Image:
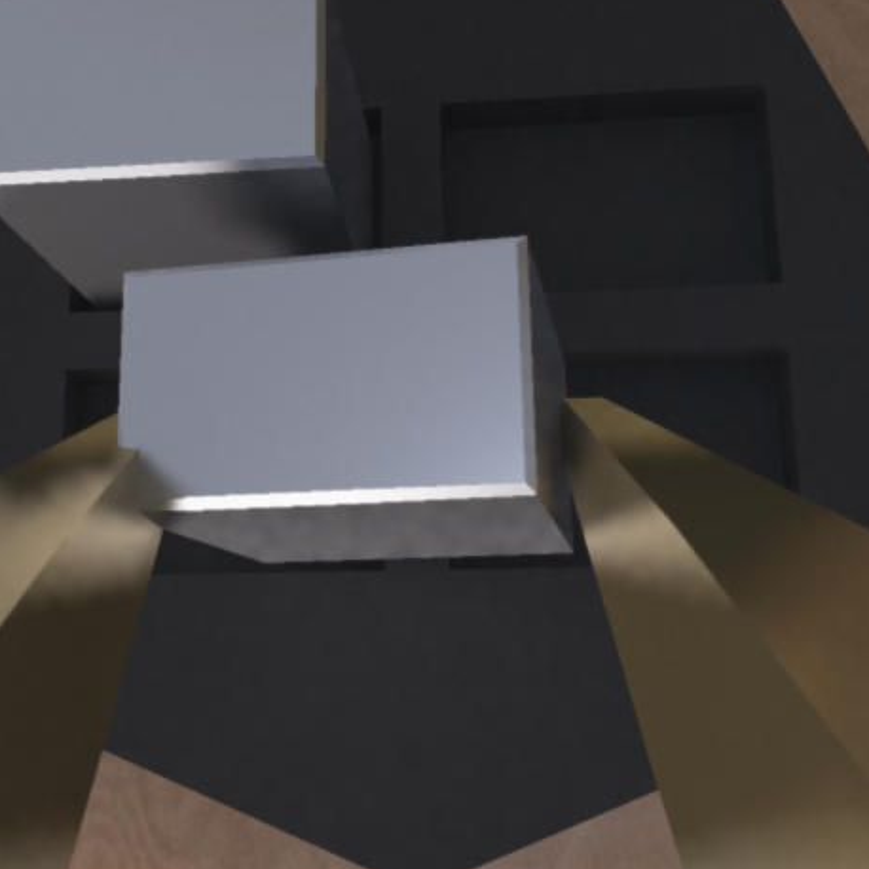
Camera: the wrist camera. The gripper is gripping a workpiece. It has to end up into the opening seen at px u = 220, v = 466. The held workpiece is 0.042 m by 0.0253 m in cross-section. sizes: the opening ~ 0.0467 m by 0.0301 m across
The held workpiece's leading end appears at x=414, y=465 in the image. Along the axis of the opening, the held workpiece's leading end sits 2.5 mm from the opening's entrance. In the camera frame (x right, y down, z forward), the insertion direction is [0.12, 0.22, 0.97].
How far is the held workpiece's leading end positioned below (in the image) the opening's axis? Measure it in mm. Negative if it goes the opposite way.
0.9

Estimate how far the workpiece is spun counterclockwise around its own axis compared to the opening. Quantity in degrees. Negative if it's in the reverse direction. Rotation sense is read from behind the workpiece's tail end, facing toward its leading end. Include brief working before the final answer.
Across its leading end, its midline runs from x=413, y=382 to x=415, y=551
Matched to the opening, that would run from x=413, y=382 to x=415, y=551
So it's rolled about 0°
Answer: 0

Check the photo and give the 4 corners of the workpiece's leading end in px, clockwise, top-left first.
x=275, y=391, x=558, y=373, x=566, y=546, x=273, y=556

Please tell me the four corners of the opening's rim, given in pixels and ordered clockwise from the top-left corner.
x=65, y=369, x=383, y=358, x=385, y=570, x=55, y=576

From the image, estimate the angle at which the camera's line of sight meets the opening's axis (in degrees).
17°

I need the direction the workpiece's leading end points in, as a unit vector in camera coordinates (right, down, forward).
[0.23, 0.22, 0.95]

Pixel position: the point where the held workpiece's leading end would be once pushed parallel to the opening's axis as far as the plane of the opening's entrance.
x=415, y=469
